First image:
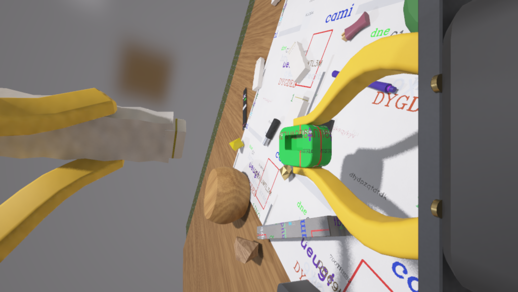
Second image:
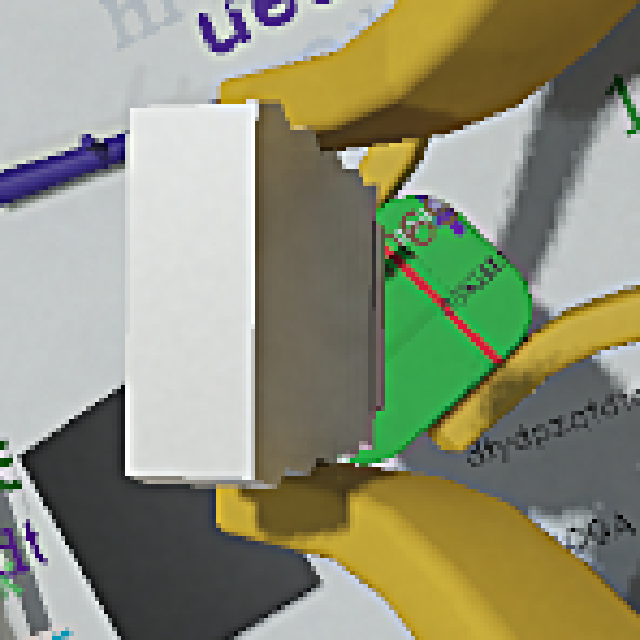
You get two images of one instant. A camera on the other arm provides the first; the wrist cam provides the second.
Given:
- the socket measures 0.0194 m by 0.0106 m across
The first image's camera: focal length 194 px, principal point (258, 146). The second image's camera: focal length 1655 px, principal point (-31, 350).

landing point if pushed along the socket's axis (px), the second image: (382, 306)
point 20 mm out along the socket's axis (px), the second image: (367, 321)
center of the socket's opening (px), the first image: (293, 142)
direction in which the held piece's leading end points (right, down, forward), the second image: [0.35, 0.01, 0.94]
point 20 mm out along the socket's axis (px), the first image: (267, 142)
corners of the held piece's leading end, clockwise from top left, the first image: (185, 120), (186, 132), (181, 158), (181, 145)
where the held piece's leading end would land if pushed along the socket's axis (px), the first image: (294, 141)
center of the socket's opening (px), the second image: (378, 318)
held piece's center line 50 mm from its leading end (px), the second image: (238, 299)
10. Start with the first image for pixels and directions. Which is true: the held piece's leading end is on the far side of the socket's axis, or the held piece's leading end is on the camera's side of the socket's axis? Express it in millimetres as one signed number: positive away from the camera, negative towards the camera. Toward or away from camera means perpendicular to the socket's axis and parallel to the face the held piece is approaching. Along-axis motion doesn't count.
-2
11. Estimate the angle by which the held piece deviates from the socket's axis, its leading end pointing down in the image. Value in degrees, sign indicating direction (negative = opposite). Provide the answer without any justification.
4
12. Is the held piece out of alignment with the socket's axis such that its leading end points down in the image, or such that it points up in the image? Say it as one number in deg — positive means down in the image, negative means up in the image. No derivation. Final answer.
4
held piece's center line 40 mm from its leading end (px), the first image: (80, 131)
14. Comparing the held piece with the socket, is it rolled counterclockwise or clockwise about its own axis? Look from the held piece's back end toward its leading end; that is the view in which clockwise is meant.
counterclockwise
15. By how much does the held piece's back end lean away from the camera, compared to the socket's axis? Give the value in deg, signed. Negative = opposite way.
0
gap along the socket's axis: 69 mm
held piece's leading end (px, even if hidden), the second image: (337, 318)
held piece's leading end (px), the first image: (183, 139)
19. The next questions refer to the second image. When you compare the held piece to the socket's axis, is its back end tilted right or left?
left
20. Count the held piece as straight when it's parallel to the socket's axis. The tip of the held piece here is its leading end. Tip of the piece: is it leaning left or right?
Right.
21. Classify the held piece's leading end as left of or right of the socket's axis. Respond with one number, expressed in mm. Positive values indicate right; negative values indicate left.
1
